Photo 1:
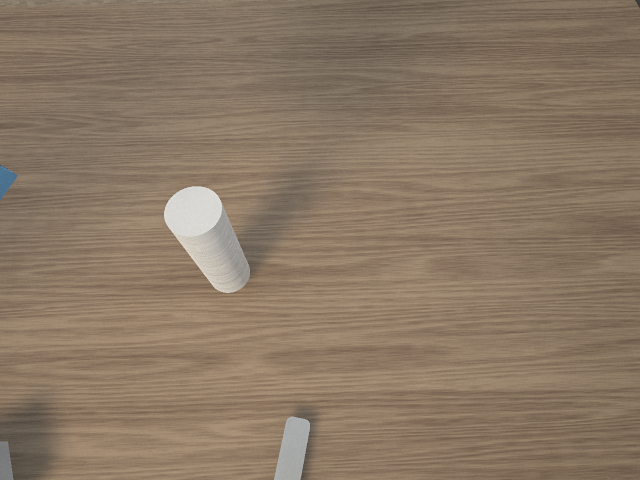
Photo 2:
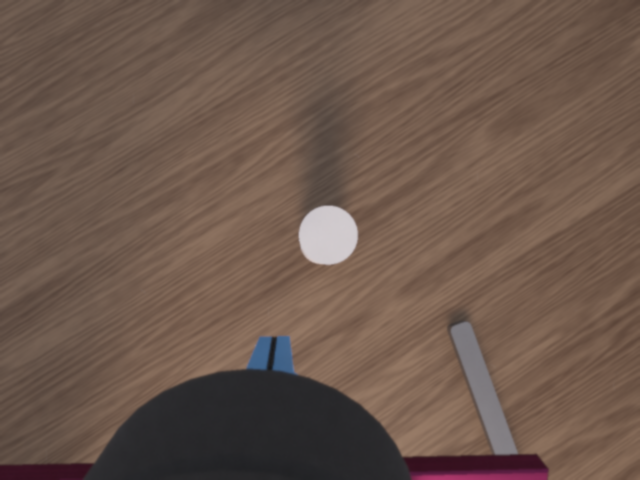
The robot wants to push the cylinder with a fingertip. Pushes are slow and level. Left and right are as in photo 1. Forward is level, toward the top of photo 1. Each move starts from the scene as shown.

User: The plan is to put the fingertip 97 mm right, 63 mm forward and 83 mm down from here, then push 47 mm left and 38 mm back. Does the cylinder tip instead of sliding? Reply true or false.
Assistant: true

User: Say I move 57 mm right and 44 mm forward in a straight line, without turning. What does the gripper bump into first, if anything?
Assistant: Nothing
